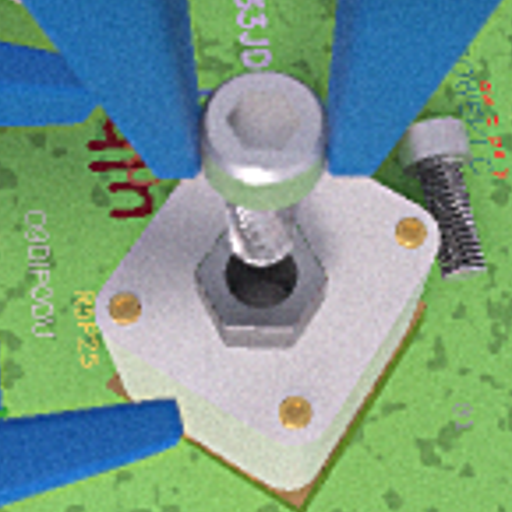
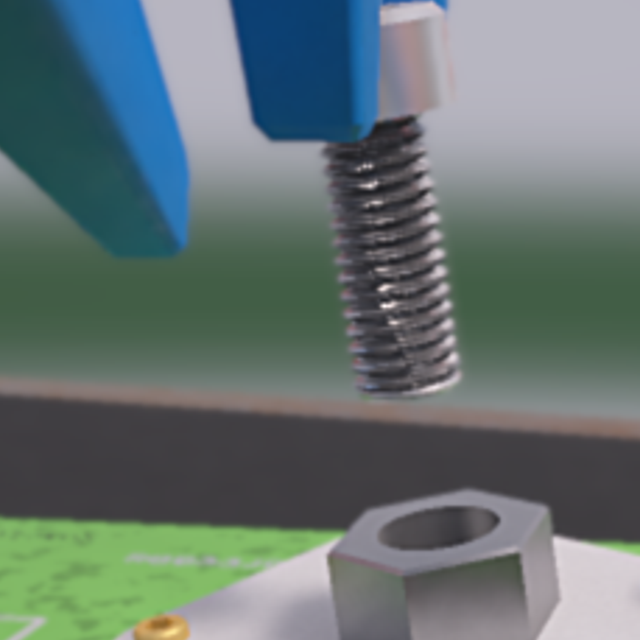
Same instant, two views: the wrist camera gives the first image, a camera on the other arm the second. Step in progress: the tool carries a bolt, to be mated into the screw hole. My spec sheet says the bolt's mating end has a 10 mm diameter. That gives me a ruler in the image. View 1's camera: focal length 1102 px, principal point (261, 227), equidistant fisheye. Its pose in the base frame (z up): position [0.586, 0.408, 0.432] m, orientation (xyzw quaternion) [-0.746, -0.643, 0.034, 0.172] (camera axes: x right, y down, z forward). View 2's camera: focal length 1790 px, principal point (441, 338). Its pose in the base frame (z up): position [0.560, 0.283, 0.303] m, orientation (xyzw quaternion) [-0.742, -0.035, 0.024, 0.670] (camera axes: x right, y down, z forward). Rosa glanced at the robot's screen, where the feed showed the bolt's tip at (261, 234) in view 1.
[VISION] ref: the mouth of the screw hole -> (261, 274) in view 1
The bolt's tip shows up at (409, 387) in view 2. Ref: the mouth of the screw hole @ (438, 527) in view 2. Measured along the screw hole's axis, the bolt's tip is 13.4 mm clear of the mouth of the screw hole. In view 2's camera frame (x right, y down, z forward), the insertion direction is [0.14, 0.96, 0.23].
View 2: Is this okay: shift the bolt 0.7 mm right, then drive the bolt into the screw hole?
Yes. It's already straight, so go ahead.
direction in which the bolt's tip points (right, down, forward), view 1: [-0.01, 0.41, 0.91]
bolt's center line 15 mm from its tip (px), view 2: (384, 222)
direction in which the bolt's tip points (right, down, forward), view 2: [0.14, 0.96, 0.23]
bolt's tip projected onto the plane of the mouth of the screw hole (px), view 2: (430, 527)
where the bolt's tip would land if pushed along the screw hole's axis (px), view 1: (261, 269)
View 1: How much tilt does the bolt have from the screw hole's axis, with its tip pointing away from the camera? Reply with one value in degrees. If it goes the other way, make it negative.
0
